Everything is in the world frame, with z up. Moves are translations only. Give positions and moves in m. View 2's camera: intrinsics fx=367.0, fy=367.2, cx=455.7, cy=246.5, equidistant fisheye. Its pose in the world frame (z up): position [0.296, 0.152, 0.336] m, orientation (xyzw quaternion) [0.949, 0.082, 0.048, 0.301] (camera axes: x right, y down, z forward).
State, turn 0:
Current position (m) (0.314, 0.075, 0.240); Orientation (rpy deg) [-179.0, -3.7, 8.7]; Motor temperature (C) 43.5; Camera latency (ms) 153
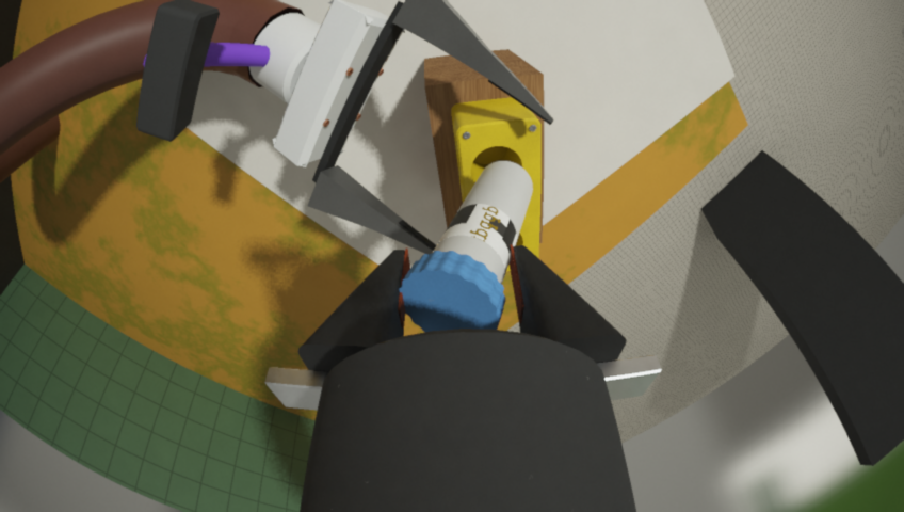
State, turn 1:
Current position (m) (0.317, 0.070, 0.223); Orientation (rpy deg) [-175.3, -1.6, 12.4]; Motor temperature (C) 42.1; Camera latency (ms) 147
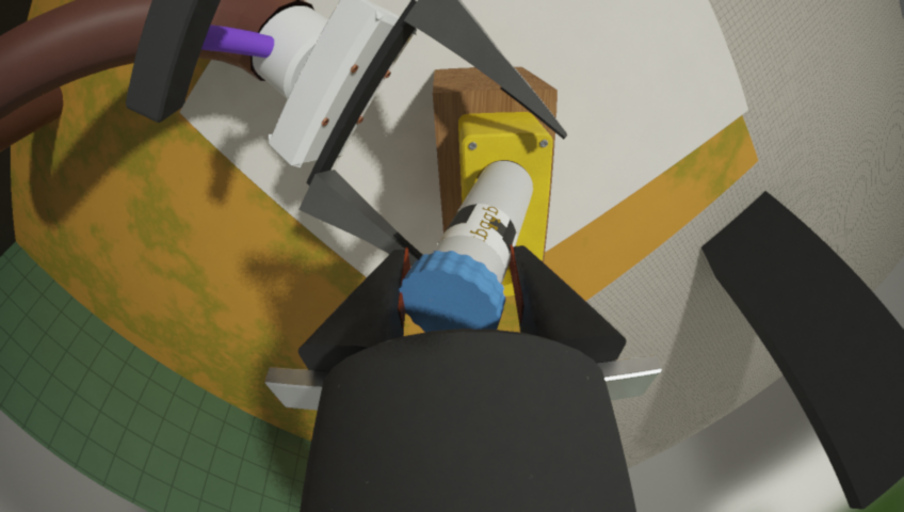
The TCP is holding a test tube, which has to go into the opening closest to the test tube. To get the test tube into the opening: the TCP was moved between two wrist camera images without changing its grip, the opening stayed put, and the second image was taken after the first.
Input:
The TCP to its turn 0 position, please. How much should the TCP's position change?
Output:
(-0.003, 0.005, 0.017)
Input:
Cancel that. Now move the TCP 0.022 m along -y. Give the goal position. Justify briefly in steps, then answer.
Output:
Now at (0.317, 0.070, 0.223)
Move by (0.000, -0.022, 0.000)
x: 0.317 + 0.000 = 0.317
y: 0.070 - 0.022 = 0.048
z: 0.223 + 0.000 = 0.223
=> (0.317, 0.048, 0.223)
